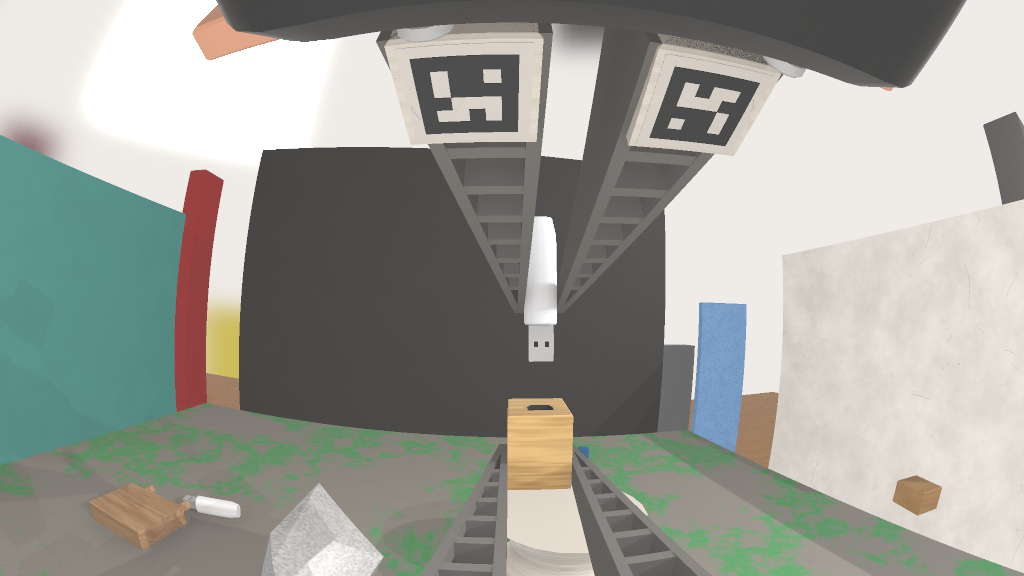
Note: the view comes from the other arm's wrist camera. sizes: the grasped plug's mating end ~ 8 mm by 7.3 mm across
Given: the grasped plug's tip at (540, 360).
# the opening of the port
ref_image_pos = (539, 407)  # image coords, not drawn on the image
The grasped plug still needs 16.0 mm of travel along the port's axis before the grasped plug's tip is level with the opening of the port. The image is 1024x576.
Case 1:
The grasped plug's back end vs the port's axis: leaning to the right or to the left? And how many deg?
0°
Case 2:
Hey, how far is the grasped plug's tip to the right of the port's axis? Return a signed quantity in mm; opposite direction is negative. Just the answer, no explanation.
0.1
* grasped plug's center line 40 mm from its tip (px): (539, 240)
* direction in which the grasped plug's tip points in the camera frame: [0.00, 1.00, -0.09]
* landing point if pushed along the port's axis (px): (540, 407)
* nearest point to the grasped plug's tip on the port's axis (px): (540, 360)
